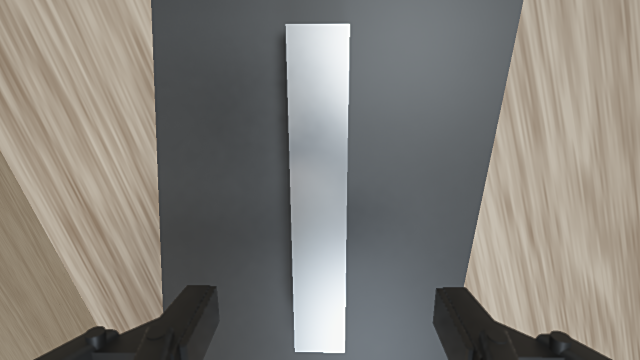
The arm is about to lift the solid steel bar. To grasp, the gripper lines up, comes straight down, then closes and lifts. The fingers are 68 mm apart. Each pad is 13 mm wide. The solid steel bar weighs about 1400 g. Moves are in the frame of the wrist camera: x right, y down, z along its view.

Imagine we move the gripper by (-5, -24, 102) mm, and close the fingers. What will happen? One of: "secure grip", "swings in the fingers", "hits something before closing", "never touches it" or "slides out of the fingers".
secure grip
